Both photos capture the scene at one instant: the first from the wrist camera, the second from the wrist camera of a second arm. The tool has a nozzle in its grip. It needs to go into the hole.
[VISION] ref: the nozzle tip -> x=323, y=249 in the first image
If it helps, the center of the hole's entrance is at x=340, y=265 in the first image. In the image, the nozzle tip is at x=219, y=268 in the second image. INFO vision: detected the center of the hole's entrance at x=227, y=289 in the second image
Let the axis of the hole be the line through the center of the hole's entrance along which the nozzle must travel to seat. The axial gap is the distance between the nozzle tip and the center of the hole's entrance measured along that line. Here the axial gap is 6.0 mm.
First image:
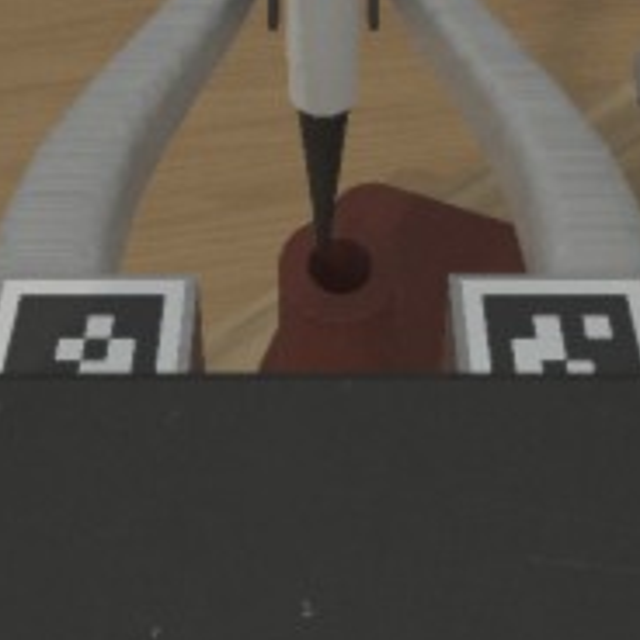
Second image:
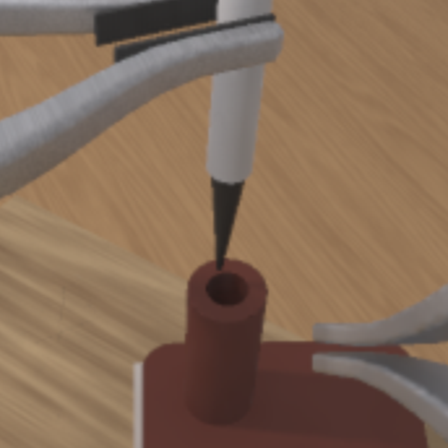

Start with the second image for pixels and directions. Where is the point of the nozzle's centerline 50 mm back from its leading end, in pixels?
x=233, y=123
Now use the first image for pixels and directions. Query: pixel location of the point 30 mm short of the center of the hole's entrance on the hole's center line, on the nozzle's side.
x=344, y=145
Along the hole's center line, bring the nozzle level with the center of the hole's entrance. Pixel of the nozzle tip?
x=322, y=271
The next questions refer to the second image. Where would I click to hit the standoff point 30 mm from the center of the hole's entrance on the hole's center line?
x=233, y=213
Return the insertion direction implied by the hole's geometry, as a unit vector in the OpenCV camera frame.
[-0.02, 0.60, 0.80]
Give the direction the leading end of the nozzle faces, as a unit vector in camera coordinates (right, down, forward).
[-0.04, 0.63, 0.78]
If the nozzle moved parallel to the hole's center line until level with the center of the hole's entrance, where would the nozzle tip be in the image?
x=218, y=282
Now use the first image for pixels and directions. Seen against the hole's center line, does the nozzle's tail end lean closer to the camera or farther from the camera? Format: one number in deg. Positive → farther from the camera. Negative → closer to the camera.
2
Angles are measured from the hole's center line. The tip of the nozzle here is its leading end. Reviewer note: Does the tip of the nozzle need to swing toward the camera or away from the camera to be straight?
The tip needs to swing 2° away from the camera.
